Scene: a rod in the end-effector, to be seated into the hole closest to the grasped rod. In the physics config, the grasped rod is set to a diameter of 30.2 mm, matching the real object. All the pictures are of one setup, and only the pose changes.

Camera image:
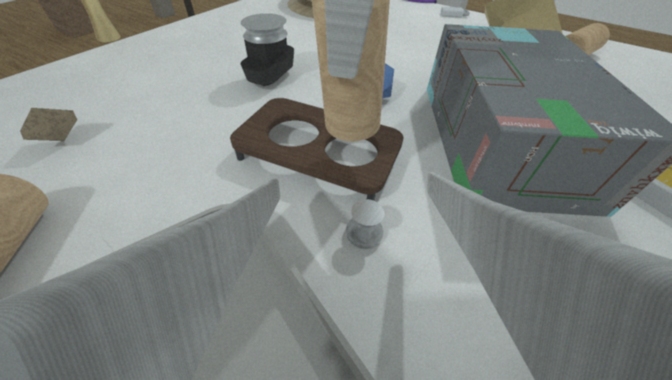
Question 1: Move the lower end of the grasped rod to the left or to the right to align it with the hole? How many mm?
right, 0.4 mm

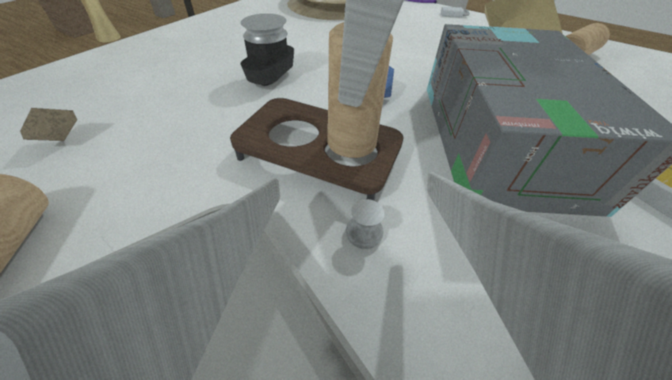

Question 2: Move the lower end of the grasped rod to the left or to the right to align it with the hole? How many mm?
right, 0.1 mm
